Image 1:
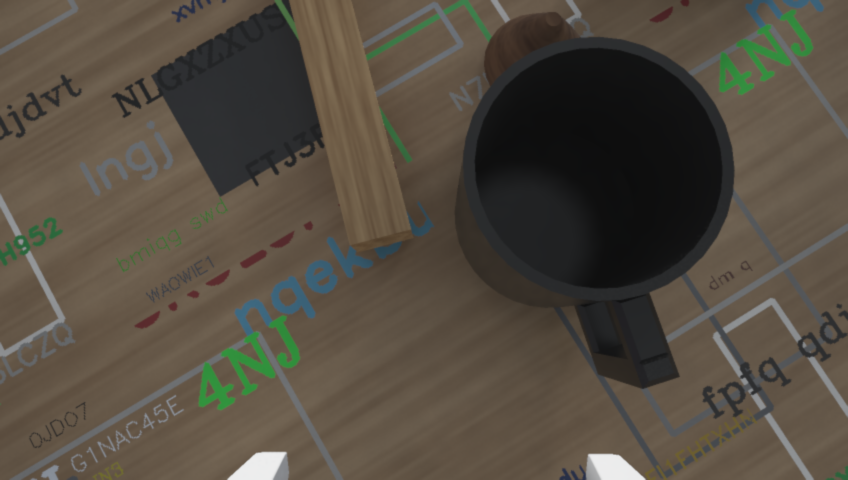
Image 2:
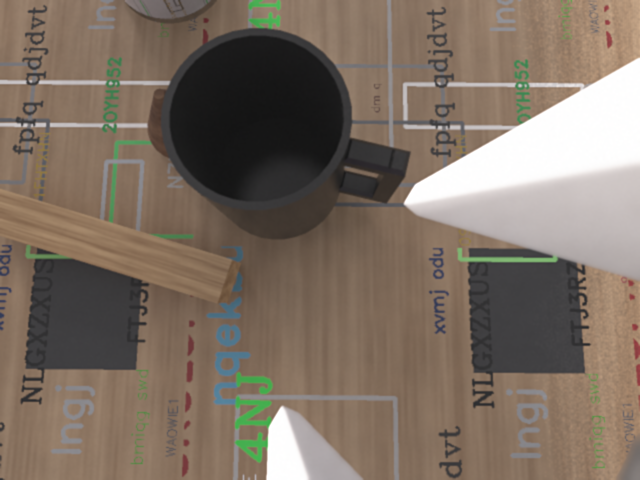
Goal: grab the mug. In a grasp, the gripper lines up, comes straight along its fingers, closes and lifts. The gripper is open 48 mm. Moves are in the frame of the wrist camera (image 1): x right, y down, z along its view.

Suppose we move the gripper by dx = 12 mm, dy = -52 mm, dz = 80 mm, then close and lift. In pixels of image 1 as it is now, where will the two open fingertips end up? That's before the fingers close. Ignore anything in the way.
(389, 183) and (557, 182)

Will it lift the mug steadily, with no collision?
No

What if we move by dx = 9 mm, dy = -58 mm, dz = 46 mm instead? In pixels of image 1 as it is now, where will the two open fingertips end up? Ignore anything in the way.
(369, 145) and (575, 145)
